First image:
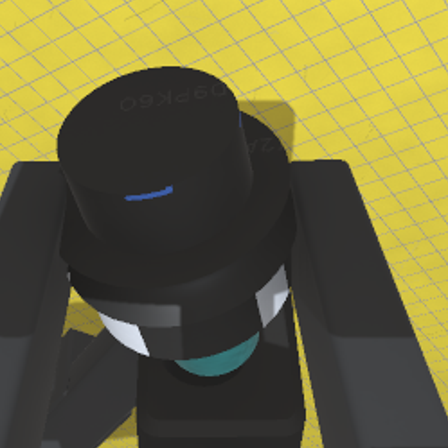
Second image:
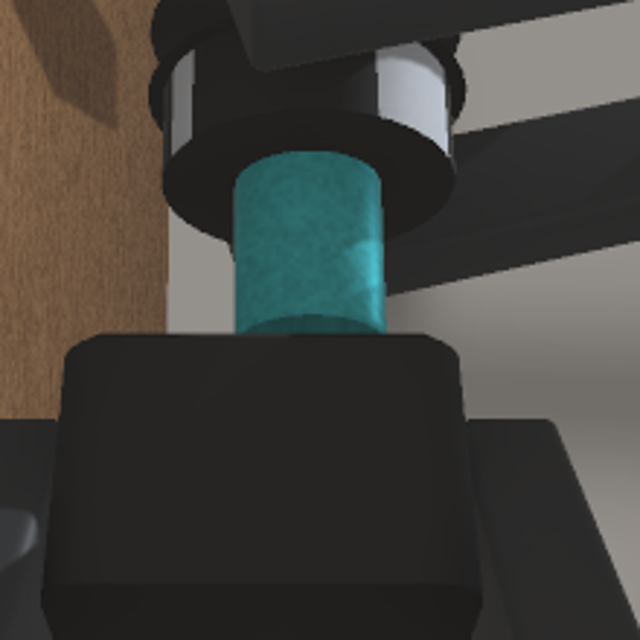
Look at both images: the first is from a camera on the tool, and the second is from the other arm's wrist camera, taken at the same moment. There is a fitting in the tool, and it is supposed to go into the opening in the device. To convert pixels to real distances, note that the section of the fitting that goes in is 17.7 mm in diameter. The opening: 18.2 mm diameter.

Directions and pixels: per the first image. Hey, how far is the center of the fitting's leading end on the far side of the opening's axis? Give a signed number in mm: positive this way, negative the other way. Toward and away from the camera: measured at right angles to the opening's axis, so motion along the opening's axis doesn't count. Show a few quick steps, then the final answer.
The first image: tip at x=213, y=335, opening at x=203, y=345
The second image: tip at x=310, y=343, opening at x=287, y=387
Let g be the gap along the axis, d the offset away from the first image's camera, and s the offset to the right in the first image
s ≈ 2.0 mm
In the first image it looks 1.7 mm out along the axis: 0.55 g + 0.84 d - 0.01 s = 1.7
In the second image it looks 5.0 mm out along the axis: 0.85 g - 0.02 d - 0.53 s = 5.0
Solving: g = 7.1 mm, d = -2.6 mm
Answer: -2.6
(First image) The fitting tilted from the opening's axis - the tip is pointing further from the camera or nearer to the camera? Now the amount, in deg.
Further, 1°
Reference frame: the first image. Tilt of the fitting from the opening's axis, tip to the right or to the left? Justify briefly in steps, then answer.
Tip at x=213, y=335
50 mm back along its center line: x=154, y=148
If it were straight, that would be at x=221, y=143
The difference has a component of 66.9 px to the left
At about 6.61 px/mm, that's 66.9 / 6.61 = 10.1 mm
Its back end leans asin(10.1 / 50) = 12° that way, so its tip points to the right
Answer: Right
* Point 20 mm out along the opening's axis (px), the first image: x=204, y=282
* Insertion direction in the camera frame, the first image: [0.00, 0.77, 0.63]
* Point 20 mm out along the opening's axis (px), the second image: x=285, y=245
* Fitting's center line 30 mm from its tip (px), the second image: x=306, y=119
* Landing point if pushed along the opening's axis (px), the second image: x=311, y=396
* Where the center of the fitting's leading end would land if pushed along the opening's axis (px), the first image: x=212, y=357
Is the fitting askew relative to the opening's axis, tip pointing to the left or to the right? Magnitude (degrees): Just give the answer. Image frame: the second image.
0°
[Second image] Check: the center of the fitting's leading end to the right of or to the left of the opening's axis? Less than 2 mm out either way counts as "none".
Right
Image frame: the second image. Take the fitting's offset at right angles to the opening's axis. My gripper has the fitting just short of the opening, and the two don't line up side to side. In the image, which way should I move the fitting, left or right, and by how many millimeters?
Left, 2.6 mm
